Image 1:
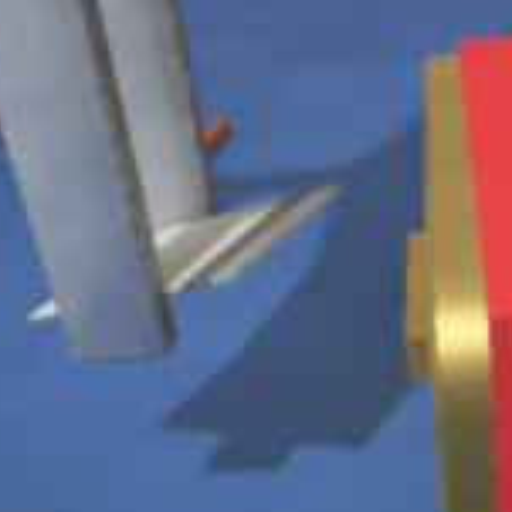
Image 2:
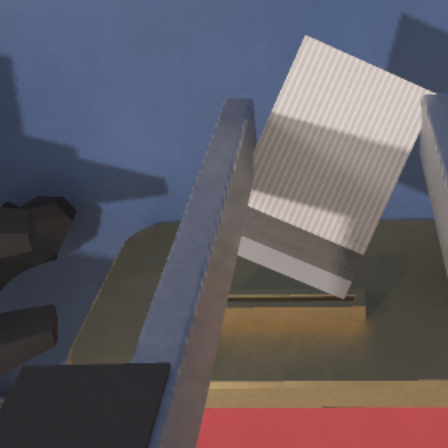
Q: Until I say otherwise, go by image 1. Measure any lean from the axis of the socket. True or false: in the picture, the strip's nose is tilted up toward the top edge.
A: True

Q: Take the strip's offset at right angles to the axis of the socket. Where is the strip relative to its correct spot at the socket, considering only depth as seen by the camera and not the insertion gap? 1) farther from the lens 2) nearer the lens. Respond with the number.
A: 2

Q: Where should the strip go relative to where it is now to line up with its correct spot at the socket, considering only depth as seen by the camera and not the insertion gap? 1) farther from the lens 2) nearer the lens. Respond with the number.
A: 1

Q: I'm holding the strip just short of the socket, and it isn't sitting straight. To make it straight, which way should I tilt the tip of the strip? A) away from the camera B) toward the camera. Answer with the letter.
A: A

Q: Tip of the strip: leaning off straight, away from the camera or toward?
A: Toward

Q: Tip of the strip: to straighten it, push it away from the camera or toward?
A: Away

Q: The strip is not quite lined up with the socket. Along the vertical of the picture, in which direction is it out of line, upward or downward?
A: Upward
